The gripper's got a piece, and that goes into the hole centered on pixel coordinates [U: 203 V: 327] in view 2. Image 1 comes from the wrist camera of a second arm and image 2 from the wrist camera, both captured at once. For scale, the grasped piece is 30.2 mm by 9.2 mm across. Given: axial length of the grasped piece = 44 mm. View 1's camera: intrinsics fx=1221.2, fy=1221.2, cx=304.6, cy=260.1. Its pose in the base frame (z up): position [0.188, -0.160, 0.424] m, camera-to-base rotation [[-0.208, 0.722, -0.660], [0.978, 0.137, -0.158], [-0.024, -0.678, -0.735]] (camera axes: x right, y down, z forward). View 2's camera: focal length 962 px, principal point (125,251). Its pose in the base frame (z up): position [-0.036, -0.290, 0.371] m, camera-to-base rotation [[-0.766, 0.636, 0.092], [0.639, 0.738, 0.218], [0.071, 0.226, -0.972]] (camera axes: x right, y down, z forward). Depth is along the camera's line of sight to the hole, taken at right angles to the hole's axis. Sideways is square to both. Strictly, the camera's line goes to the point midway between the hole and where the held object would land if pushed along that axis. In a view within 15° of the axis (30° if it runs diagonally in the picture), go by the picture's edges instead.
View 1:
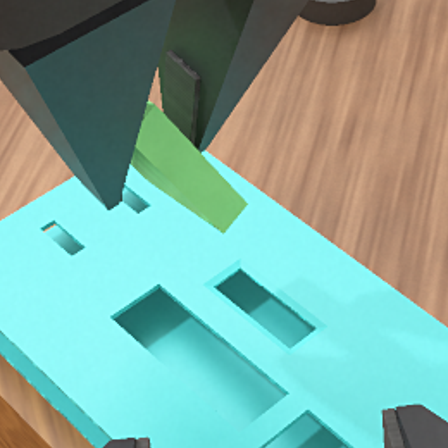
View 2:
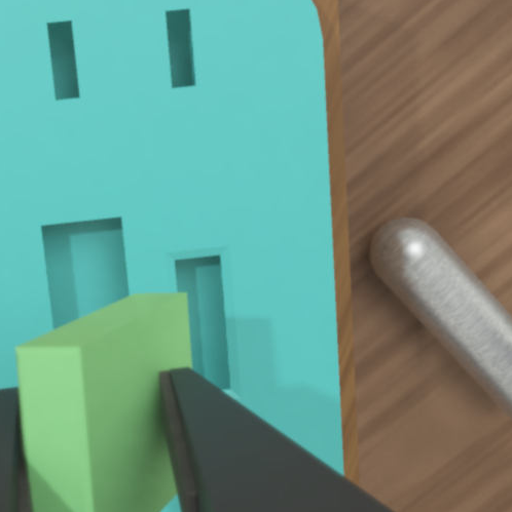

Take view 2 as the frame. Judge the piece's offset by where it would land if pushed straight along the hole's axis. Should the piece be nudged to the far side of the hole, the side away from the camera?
Yes
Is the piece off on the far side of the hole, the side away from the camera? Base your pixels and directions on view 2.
No
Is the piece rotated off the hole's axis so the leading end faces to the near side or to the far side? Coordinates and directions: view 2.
far side
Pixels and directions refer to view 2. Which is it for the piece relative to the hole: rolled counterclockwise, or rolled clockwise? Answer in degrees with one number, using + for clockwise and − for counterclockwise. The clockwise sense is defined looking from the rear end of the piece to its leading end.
0
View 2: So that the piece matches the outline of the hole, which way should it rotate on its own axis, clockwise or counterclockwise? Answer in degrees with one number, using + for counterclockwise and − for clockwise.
0
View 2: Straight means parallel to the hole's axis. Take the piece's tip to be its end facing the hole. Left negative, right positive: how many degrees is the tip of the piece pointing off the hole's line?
22°
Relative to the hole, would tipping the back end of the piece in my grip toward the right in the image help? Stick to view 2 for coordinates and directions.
Yes
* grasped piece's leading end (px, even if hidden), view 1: (198,194)
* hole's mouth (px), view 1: (264,305)
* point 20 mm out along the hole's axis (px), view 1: (260,254)
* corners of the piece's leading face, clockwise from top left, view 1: (173,158), (245,206), (225,231), (153,182)
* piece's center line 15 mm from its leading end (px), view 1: (166,162)
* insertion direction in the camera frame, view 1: [0.02, 0.68, 0.73]
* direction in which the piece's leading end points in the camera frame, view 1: [0.42, 0.45, 0.79]
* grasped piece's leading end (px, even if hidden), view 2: (168,380)
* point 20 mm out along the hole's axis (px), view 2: (219,357)
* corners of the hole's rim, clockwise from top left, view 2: (174,260), (221,255), (231,391), (186,396)
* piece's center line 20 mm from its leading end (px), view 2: (124,413)
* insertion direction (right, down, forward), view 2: [-0.07, -0.23, 0.97]
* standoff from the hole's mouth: 45.9 mm
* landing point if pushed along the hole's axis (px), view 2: (144,304)
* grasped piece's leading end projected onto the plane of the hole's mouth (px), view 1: (213,316)
